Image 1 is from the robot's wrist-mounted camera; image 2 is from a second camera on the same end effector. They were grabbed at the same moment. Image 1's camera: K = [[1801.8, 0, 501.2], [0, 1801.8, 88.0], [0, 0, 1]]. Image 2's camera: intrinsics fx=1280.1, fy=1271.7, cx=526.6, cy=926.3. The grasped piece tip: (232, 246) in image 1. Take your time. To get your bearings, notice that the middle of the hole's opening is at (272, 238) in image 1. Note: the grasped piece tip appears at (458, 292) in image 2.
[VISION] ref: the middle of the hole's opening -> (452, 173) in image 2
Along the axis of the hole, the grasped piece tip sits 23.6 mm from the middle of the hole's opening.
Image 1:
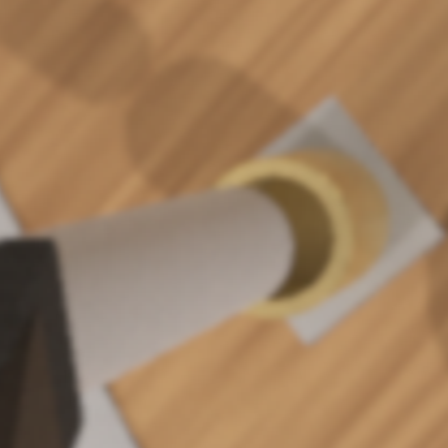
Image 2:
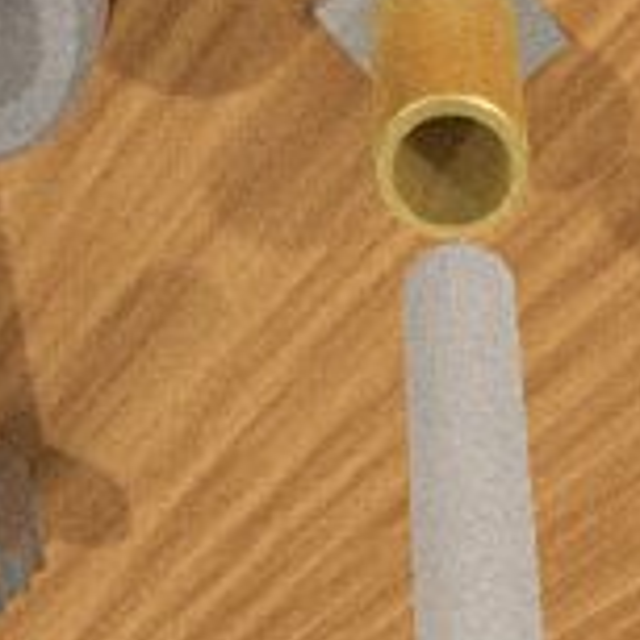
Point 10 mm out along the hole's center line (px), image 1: (256, 244)
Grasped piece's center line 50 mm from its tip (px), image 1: (112, 291)
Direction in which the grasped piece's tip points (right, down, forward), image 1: [0.10, 0.00, 1.00]
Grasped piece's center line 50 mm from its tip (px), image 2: (475, 575)
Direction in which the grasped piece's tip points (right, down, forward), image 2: [-0.06, -0.92, 0.39]
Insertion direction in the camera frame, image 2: [-0.06, -0.92, 0.39]
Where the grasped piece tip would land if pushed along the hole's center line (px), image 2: (452, 178)
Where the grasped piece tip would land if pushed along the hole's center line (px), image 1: (272, 231)
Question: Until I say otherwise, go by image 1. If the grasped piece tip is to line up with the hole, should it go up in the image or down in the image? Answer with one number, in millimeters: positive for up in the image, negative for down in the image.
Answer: -0.9
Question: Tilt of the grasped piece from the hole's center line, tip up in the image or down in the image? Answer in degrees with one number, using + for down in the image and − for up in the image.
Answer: 0
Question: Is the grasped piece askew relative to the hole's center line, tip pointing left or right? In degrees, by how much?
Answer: 0°
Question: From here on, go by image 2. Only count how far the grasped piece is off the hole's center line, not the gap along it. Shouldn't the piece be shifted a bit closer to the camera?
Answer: Yes
